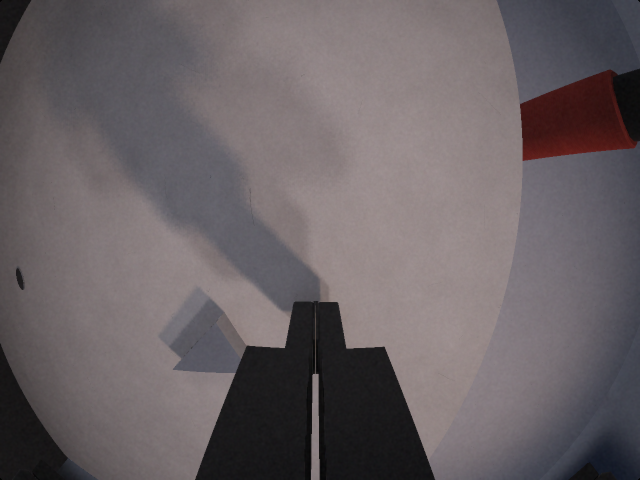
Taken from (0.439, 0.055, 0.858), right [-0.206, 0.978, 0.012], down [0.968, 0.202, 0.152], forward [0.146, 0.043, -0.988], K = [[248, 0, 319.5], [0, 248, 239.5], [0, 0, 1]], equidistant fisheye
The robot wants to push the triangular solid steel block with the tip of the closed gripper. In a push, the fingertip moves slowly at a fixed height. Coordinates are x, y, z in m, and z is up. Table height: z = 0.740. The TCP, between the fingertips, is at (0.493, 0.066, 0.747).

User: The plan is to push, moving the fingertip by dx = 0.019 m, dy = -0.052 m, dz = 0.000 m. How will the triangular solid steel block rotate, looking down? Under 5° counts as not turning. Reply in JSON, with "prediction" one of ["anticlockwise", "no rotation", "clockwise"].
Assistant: {"prediction": "anticlockwise"}

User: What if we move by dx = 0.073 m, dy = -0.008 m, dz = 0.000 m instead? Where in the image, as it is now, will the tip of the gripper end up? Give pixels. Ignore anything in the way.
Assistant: (280, 410)
